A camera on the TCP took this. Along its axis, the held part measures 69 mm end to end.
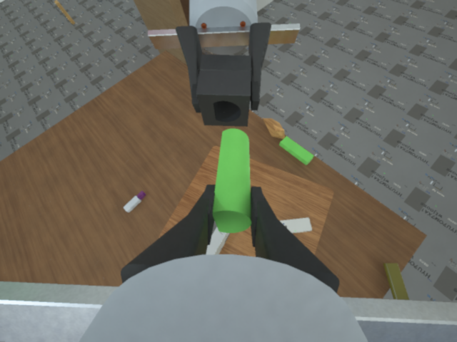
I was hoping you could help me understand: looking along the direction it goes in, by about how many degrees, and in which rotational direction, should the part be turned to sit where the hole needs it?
7° clockwise
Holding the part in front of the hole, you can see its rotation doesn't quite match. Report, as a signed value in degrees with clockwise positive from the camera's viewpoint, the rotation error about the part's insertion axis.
-7 degrees
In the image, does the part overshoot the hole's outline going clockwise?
No.
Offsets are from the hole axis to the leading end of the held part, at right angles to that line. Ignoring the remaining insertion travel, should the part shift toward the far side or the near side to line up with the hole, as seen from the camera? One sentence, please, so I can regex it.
It should shift toward the far side.
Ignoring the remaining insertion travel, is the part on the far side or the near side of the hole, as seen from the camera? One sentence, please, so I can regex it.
It is on the near side.
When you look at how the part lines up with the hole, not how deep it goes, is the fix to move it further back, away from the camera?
Yes
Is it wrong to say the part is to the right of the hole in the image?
No
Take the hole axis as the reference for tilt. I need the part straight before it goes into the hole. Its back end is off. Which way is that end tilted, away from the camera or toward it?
Toward the camera.
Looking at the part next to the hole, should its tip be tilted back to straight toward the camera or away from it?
Its tip should be tilted back toward the camera.
